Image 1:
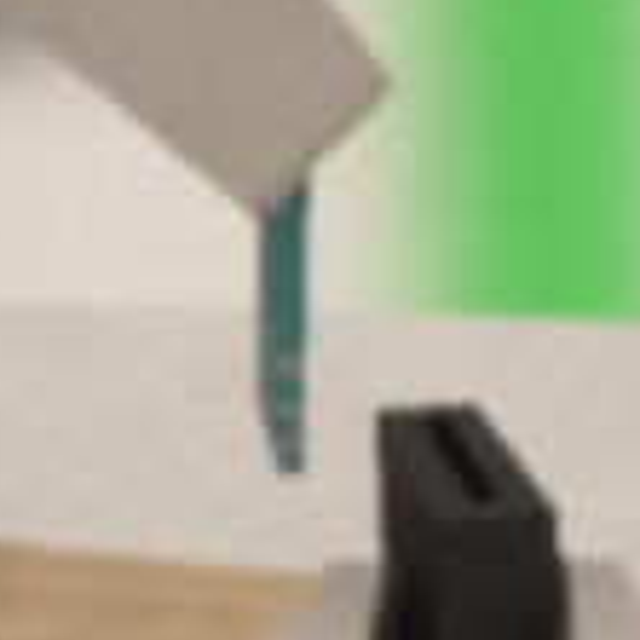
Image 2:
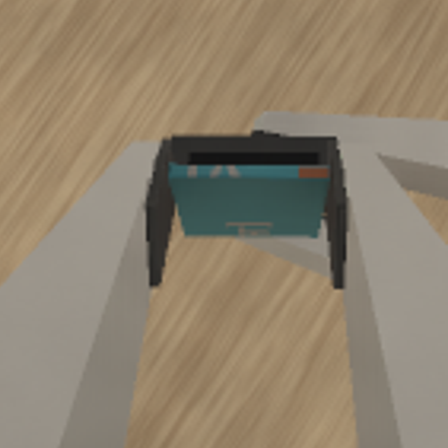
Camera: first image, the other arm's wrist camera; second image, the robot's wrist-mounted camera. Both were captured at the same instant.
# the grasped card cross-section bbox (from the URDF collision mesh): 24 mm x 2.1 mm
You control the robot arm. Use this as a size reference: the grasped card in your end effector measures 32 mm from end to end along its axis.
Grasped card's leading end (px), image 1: [278, 434]
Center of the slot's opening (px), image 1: [457, 455]
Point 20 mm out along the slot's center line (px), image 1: [453, 213]
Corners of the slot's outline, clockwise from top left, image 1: [417, 415], [445, 413], [505, 501], [471, 504]
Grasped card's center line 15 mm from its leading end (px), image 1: [280, 249]
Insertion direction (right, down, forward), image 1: [0.01, 0.95, 0.31]
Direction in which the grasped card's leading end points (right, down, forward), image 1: [-0.04, 0.96, 0.27]
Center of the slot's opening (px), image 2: [253, 159]
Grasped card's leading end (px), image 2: [251, 231]
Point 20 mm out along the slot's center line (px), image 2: [255, 123]
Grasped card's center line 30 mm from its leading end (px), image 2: [249, 175]
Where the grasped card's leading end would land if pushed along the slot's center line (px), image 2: [251, 235]
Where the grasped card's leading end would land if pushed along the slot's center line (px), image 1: [279, 467]
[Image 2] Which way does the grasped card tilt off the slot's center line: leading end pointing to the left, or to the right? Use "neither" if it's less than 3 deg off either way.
neither
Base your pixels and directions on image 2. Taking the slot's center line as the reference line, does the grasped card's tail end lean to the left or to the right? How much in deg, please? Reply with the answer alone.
Left, 2 deg
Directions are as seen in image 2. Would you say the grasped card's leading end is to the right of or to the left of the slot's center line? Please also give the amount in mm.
Left, 0.4 mm
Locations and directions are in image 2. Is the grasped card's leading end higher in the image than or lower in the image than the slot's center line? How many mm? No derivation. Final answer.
Lower, 14.6 mm
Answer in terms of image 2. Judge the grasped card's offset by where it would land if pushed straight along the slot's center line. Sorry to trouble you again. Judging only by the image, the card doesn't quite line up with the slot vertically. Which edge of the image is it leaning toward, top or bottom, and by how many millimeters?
Bottom, 14.6 mm
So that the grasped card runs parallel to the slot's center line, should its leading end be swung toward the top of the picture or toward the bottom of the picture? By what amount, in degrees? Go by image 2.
Up, 4 deg
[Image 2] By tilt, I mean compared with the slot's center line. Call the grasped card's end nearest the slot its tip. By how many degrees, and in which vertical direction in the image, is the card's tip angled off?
4° down
